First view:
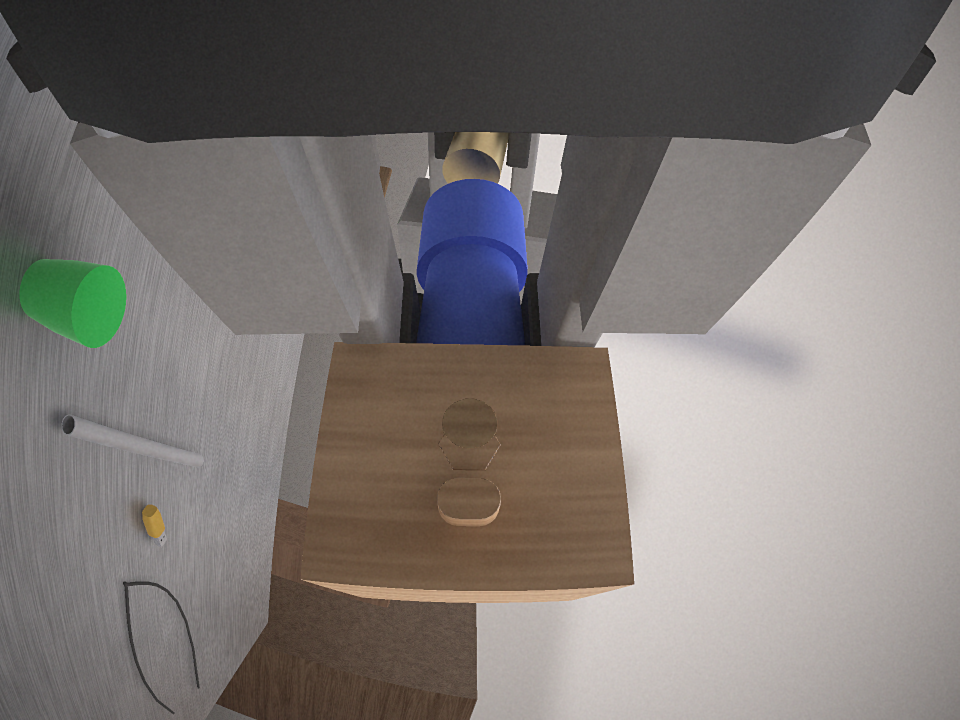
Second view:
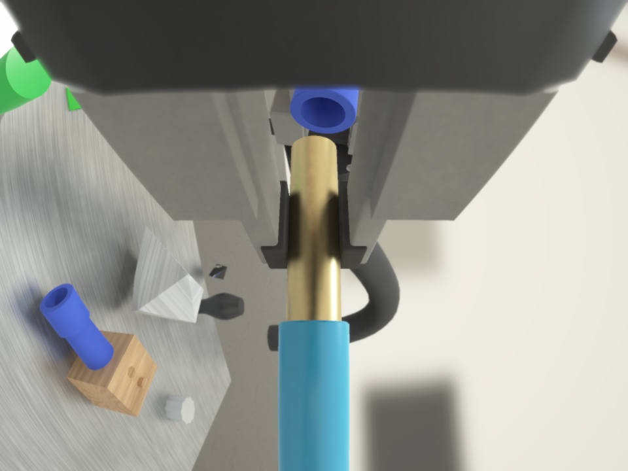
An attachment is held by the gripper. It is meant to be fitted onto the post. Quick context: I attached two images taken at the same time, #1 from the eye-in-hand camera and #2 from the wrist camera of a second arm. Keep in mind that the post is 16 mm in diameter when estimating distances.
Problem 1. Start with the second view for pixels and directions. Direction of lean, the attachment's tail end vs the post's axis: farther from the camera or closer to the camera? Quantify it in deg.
0 degrees

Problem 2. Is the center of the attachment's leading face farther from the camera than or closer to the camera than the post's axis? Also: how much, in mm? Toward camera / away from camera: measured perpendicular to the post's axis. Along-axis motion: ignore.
Closer, 2 mm

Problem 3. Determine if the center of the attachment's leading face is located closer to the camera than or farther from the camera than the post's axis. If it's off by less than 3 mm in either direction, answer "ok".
ok

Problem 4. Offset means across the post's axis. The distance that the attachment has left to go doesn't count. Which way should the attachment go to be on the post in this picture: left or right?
left

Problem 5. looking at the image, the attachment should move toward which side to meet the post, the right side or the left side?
the left side

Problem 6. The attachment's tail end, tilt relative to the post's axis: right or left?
Right
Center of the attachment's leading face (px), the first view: [473, 217]
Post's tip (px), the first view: [471, 172]
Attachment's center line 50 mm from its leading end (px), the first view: [469, 396]
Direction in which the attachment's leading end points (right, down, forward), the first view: [0.01, -0.86, 0.52]
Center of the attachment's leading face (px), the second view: [322, 113]
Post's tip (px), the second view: [313, 149]
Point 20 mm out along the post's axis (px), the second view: [313, 109]
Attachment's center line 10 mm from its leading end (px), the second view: [326, 95]
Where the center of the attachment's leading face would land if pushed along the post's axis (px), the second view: [323, 145]
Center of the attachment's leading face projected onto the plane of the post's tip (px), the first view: [482, 180]
